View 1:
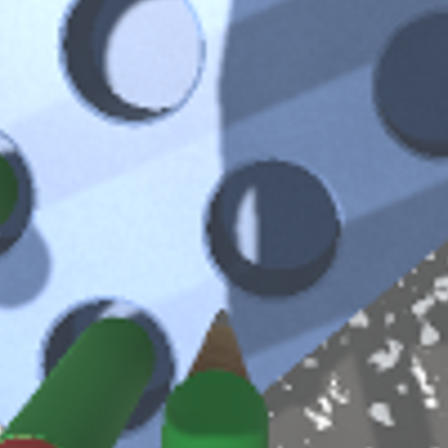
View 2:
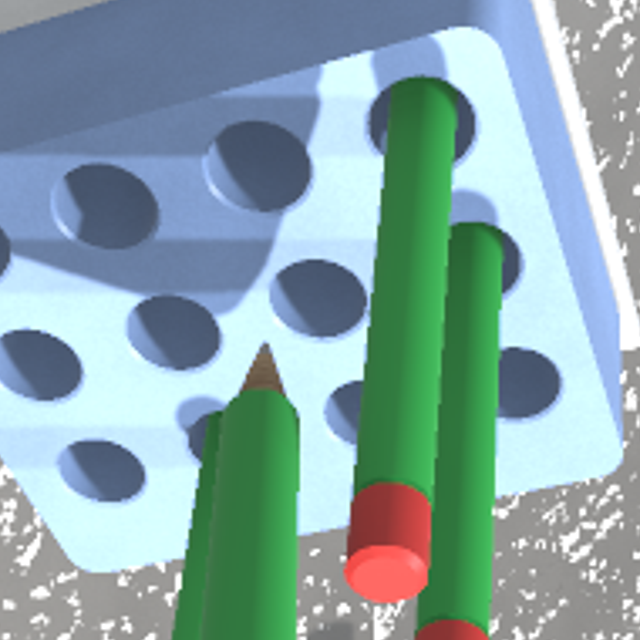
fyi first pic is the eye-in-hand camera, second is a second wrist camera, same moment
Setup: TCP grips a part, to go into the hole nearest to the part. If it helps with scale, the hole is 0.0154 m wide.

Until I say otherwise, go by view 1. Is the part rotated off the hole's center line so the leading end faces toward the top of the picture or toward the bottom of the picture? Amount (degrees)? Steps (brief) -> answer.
Leading end at (222, 313)
20 mm back along its center line: (216, 403)
If it were straight, that would be at (210, 340)
The difference has a component of 64.8 px toward the bottom of the picture
At about 11.0 px/mm, that's 64.8 / 11.0 = 5.9 mm
Its tail end leans asin(5.9 / 20) = 17° that way, so its leading end points toward the top of the picture
Answer: 17 deg up
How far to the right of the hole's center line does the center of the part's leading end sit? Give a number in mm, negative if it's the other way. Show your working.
Leading end at (222, 313), hole at (273, 230)
Gap along the axis ≈ 41.0 mm
Pushed straight in, it lands at (240, 270)
Its miss has a component of 33.4 px to the left
Scale that way ≈ 8.66 px/mm
Offset = 33.4 / 8.66 = 3.9 mm
Answer: -3.9
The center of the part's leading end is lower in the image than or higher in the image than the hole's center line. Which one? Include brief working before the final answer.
Leading end at (222, 313), hole at (273, 230)
Gap along the axis ≈ 41.0 mm
Pushed straight in, it lands at (240, 270)
Its miss has a component of 39.7 px toward the bottom of the picture
Scale that way ≈ 8.98 px/mm
Offset = 39.7 / 8.98 = 4.4 mm
Answer: lower
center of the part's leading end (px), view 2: (265, 344)
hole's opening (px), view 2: (258, 170)
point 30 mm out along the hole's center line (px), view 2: (237, 305)
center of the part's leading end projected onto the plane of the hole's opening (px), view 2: (292, 154)
